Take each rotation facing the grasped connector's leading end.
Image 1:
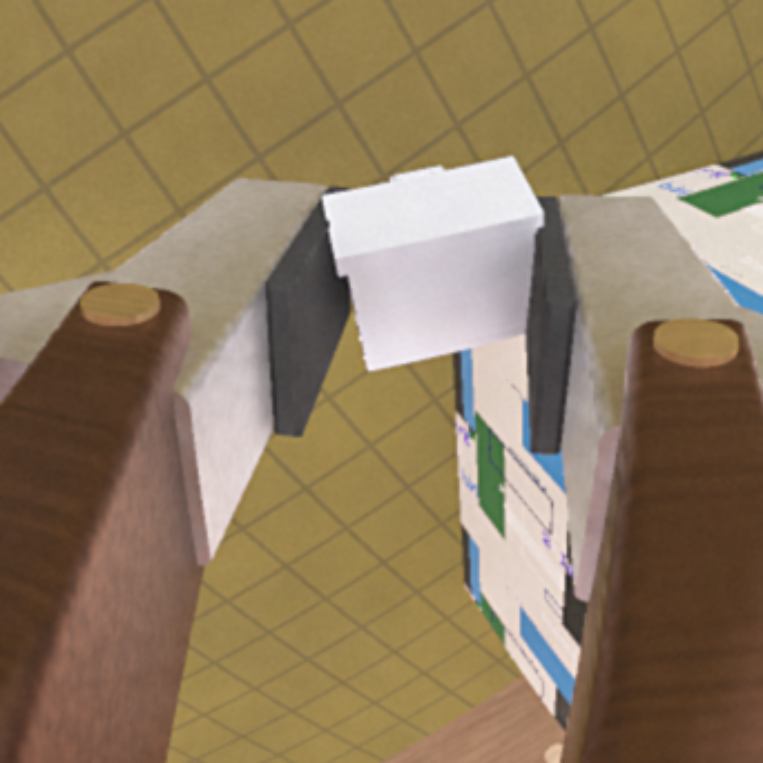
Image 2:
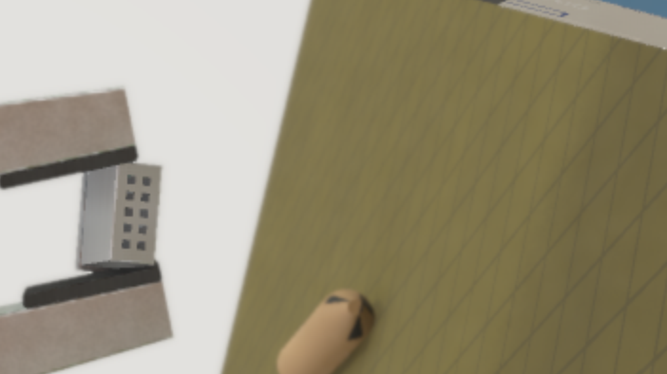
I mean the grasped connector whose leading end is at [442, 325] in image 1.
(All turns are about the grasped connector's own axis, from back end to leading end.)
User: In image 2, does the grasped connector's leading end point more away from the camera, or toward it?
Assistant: Toward
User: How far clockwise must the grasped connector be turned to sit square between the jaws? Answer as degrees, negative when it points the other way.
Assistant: -18
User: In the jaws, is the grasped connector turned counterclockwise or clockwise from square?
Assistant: Clockwise
